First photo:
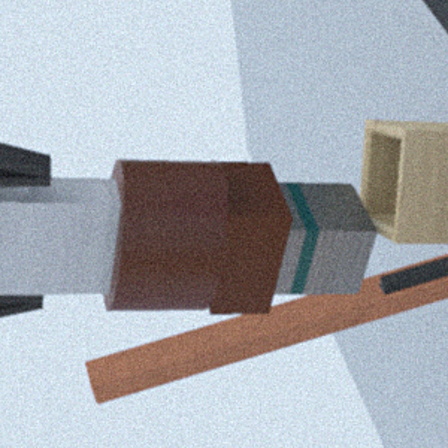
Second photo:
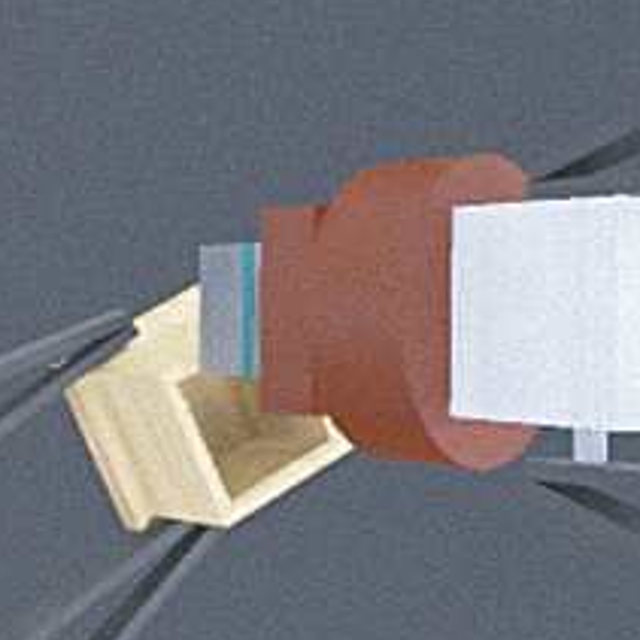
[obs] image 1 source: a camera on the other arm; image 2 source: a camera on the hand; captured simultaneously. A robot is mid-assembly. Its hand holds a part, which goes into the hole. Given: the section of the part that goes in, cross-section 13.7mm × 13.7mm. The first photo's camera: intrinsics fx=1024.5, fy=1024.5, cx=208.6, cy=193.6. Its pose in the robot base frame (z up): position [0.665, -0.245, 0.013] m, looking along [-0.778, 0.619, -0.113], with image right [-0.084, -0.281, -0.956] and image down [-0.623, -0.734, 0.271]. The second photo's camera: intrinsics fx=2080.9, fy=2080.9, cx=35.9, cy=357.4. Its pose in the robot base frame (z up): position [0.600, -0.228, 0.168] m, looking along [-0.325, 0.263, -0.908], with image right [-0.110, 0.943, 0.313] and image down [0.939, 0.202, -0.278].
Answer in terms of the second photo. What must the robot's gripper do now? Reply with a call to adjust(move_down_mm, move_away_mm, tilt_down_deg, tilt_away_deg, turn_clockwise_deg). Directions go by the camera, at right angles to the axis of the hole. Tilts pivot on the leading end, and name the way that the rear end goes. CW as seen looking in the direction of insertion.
adjust(11.2, 2.4, -1, 2, -27)
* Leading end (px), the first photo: (356, 238)
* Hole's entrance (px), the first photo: (380, 178)
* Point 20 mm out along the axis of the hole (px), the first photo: (266, 175)
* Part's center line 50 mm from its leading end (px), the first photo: (69, 236)
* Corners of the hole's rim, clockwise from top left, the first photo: (368, 131), (400, 140), (392, 229), (361, 213)
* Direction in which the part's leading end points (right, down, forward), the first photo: [0.97, 0.02, 0.24]
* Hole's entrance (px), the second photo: (258, 411)
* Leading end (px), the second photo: (252, 309)
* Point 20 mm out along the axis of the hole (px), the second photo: (361, 418)
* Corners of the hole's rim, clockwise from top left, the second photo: (180, 382), (284, 321), (334, 439), (233, 502)
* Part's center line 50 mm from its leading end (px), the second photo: (533, 312)
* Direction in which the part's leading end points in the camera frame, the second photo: [-0.39, -0.03, 0.92]
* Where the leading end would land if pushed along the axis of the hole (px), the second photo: (241, 310)
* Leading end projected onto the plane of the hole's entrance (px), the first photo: (368, 238)
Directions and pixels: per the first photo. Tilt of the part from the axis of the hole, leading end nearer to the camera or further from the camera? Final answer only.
Further
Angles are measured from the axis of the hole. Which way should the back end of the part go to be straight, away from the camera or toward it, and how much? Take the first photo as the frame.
Away from the camera, 2.3 degrees.
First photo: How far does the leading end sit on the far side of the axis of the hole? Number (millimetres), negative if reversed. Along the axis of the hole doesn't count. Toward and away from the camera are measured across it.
4.8
